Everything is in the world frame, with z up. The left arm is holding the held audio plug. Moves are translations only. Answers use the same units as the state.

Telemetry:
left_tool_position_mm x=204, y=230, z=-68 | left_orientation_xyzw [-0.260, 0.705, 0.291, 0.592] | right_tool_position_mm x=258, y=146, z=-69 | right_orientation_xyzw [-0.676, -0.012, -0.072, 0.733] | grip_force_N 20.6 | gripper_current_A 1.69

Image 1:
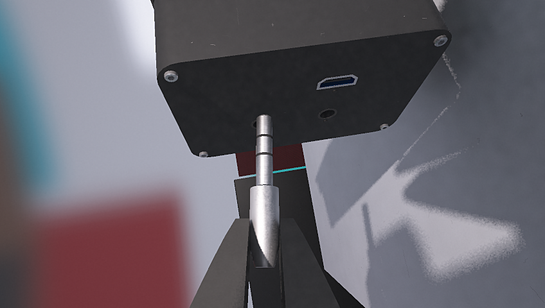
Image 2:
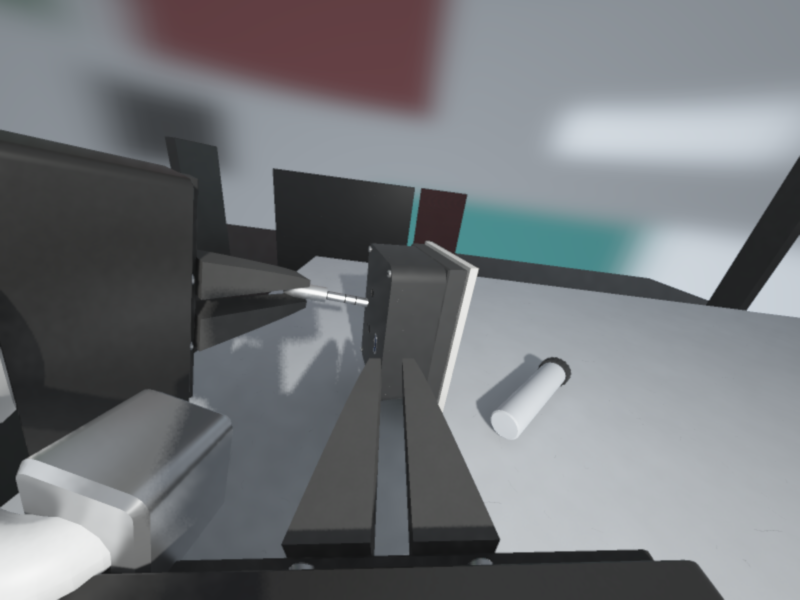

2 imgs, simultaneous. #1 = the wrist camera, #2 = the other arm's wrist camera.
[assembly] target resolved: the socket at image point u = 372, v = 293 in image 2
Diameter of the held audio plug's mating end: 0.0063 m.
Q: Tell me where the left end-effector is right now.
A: x=204, y=230, z=-68
